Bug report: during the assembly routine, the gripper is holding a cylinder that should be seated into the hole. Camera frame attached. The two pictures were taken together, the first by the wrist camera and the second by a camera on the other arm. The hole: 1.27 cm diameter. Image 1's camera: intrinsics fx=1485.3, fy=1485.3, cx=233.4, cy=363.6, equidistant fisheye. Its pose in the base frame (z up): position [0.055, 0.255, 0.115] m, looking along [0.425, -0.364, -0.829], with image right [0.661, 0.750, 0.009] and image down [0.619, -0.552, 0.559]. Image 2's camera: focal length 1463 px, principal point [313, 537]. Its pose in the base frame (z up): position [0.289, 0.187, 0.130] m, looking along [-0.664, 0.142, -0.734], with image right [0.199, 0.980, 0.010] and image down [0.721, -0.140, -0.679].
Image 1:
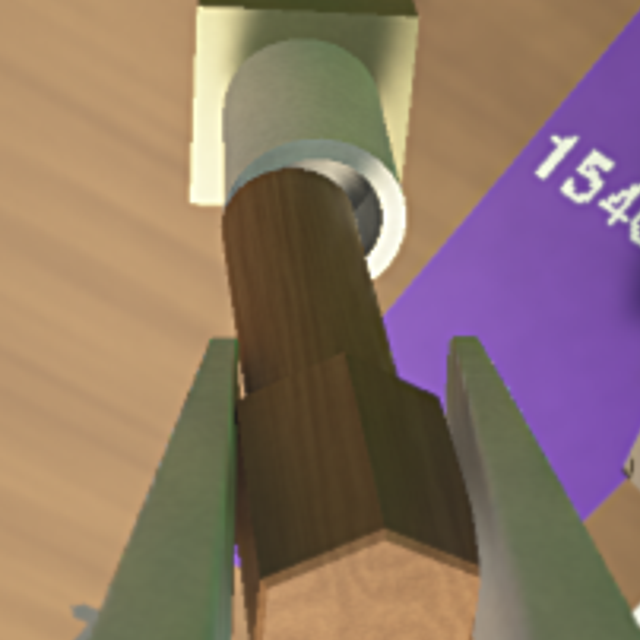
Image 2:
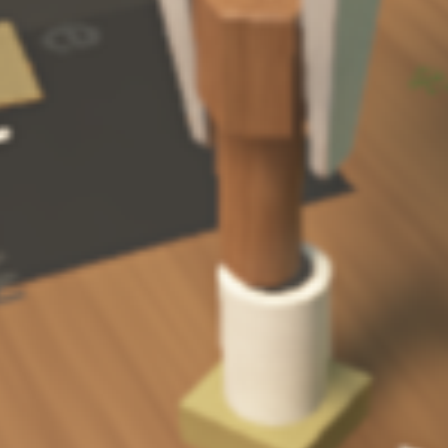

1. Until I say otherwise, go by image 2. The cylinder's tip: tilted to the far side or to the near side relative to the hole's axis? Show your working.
If it were straight, the cylinder would be seen about 54° from end-on
It's seen about 46° from end-on
Its rear end leans 54 - 46 = 8° to the near side, so its tip points to the far side
So: far side
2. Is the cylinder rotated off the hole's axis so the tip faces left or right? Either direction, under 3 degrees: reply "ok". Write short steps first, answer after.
Tip at [260, 258]
30 mm back along its center line: [261, 95]
If it were straight, that would be at [257, 80]
The difference has a component of 3.6 px right
At about 7.32 px/mm, that's 3.6 / 7.32 = 0.5 mm
Its rear end leans asin(0.5 / 30) = 1° that way, so its tip points left
So: ok
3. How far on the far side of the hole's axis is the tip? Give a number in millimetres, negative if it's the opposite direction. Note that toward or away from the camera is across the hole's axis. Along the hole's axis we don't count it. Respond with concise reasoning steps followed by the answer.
Image 2: tip at [260, 258], hole at [274, 269]
Image 1: tip at [287, 224], hole at [314, 221]
Let g be the gap along the axis, d the offset away from image 2's camera, and s the offset to the right in image 2
s ≈ -2.1 mm
In image 2 it looks 1.6 mm out along the axis: 0.8 g + 0.6 d = 1.6
In image 1 it looks 0.0 mm out along the axis: 0.48 g - 0.8 d - 0.36 s = 0.0
Solving: g = 0.9 mm, d = 1.5 mm
So: 1.5
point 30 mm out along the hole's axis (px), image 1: [336, 412]
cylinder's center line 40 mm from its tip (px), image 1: [353, 542]
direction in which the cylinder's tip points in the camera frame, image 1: [-0.09, -0.63, 0.77]
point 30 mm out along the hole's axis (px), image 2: [272, 91]
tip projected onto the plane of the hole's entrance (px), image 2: [261, 263]
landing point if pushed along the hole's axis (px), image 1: [287, 219]
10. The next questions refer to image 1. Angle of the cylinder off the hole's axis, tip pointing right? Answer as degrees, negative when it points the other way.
-4
